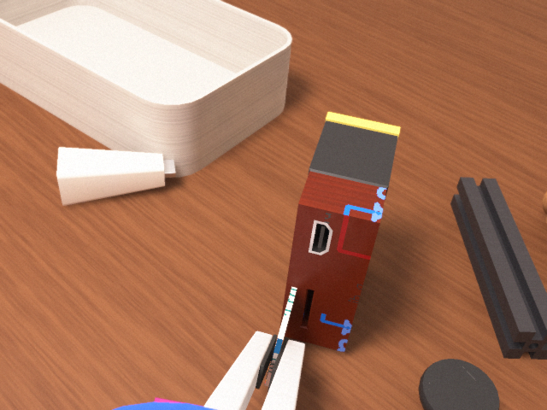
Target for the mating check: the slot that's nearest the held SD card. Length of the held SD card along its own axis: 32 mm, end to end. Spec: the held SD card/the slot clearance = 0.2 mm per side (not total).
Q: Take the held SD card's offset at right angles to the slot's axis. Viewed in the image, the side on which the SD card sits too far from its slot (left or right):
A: Left
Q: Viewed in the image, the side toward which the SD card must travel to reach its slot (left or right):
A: Right
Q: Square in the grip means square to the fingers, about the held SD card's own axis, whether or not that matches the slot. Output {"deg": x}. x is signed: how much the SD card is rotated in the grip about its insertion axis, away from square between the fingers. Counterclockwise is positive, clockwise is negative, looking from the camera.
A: {"deg": -4}
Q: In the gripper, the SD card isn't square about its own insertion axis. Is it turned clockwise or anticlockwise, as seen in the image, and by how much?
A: clockwise, 4°
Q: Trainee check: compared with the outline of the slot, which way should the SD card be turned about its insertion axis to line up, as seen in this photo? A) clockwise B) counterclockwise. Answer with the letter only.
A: B
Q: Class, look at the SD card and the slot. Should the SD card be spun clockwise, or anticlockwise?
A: anticlockwise
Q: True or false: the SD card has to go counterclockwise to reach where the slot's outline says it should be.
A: True.
